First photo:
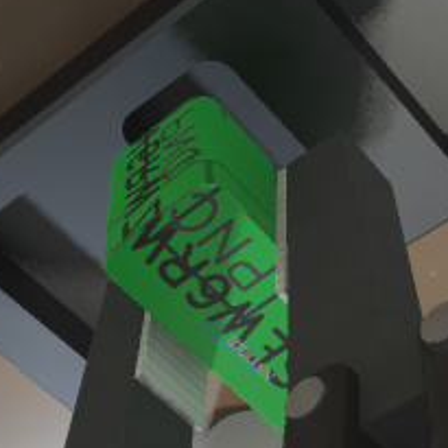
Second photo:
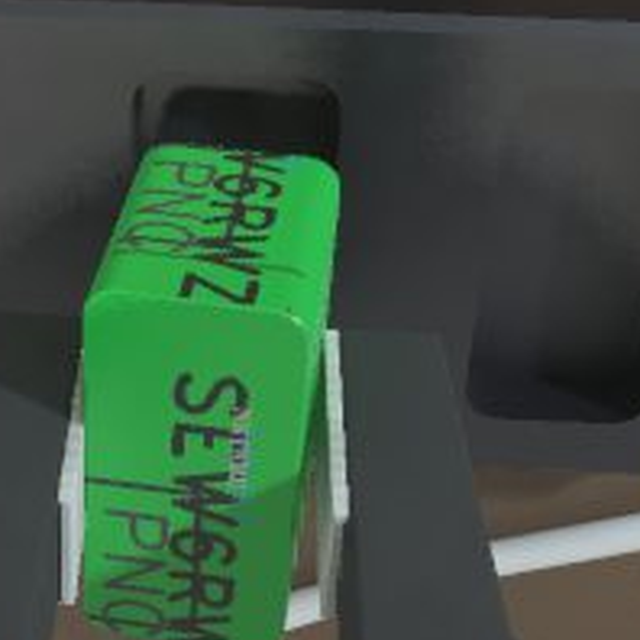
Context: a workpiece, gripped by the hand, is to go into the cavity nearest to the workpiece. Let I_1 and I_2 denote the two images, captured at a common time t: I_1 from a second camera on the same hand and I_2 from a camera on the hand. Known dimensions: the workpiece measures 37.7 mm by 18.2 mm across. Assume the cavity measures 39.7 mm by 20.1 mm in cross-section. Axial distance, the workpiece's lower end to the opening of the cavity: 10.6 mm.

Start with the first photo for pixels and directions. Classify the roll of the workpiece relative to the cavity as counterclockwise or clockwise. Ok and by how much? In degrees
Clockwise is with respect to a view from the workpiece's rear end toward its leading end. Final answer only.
clockwise, 1°
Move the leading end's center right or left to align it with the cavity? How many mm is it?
right, 1.1 mm
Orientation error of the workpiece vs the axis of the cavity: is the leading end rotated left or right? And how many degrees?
left, 5°
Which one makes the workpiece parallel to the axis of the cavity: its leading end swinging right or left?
right
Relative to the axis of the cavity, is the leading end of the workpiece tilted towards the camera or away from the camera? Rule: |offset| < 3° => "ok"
away
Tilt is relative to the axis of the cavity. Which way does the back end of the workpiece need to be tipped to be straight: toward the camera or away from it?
The back end needs to be tipped away from the camera.
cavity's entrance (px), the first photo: [248, 179]
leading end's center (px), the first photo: [239, 216]
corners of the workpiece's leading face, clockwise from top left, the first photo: [102, 165], [203, 86], [366, 263], [271, 329]
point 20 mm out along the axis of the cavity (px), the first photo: [244, 260]
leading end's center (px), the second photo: [231, 321]
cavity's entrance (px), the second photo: [230, 252]
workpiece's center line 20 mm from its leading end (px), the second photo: [198, 451]
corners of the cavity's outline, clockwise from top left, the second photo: [131, 69], [344, 78], [316, 411], [130, 403]
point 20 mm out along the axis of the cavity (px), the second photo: [225, 369]
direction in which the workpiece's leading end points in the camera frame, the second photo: [0.15, -0.56, 0.81]
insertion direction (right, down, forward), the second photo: [0.03, -0.57, 0.82]
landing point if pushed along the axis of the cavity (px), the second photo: [233, 262]
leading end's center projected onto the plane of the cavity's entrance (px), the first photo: [241, 175]
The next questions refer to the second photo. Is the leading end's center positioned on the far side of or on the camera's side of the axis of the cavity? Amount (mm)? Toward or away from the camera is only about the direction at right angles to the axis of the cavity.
far side, 1.2 mm
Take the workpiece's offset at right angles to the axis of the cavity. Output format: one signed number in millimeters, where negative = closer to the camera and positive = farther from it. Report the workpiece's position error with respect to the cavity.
1.2
